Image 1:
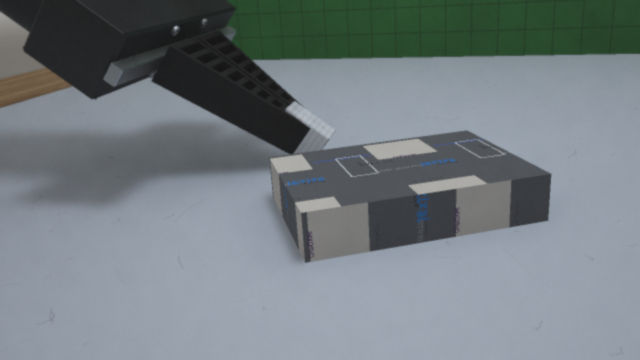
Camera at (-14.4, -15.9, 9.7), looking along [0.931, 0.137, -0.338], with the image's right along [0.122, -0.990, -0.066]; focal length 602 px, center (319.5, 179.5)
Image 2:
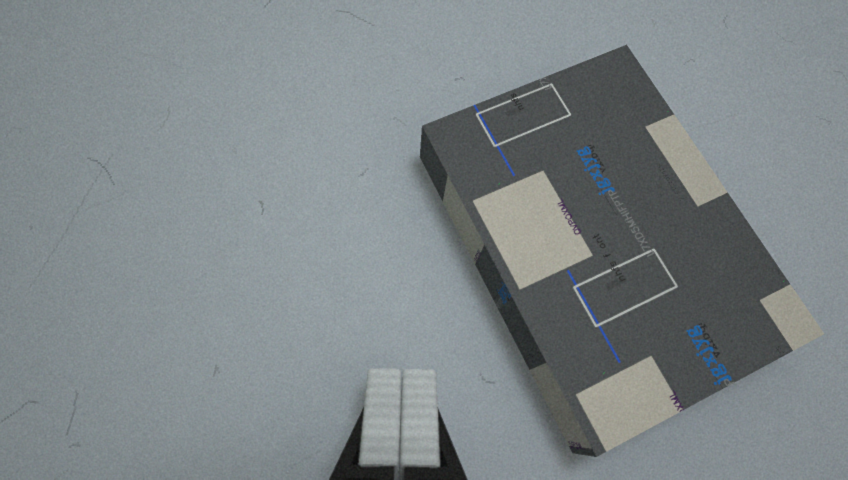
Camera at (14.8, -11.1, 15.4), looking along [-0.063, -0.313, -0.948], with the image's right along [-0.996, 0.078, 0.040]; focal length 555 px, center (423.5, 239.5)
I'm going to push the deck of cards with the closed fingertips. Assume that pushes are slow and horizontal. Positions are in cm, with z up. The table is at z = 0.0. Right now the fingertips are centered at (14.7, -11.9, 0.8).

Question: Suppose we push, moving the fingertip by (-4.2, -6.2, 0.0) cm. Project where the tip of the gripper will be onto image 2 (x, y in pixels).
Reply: (528, 164)

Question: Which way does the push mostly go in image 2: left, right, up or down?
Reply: up

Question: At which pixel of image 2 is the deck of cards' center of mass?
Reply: (601, 236)

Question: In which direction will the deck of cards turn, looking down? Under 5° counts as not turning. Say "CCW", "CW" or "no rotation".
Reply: CW

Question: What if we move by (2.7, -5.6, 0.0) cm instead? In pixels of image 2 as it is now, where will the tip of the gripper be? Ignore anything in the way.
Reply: (291, 198)

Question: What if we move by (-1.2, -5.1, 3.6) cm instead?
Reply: (438, 145)
